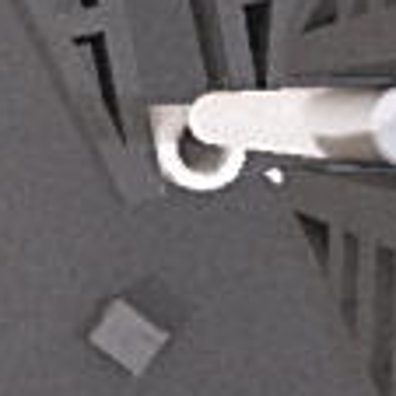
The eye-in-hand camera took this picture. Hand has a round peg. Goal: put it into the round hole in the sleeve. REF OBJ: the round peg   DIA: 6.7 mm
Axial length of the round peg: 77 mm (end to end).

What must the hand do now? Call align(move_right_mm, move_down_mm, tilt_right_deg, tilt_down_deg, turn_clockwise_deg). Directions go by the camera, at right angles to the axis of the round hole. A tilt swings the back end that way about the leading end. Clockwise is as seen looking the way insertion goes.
align(-0.4, 3.9, 0, 0, 0)
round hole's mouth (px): (203, 146)
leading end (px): (213, 118)
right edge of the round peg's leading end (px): (238, 118)
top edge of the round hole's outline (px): (203, 120)
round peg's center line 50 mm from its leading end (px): (319, 122)
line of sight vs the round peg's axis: 12°
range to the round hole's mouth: 19.4 cm
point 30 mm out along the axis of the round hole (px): (255, 153)
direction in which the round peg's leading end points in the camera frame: [-0.16, 0.01, 0.99]

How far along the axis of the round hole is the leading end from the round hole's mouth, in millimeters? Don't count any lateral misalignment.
Hard to tell from nearly end-on: roughly 0 to 9 mm. A look from the side would help.
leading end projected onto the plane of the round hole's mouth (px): (206, 118)
